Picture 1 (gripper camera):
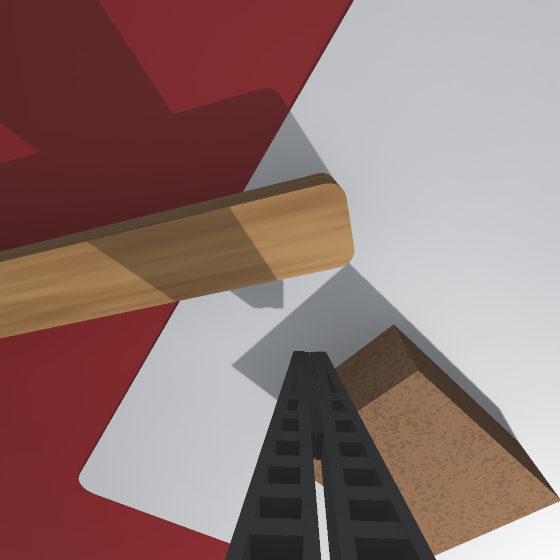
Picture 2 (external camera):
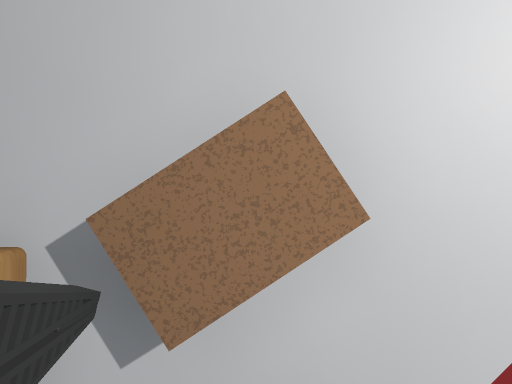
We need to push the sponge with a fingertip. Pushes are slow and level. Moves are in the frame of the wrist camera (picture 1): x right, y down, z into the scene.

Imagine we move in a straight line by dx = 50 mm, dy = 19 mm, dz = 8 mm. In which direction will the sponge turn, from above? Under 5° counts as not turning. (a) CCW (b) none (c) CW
c

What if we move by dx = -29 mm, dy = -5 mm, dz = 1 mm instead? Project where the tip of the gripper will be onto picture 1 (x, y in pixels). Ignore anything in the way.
(237, 352)

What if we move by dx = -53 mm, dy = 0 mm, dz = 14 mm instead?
(188, 355)

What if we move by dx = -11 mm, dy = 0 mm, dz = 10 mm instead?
(282, 357)
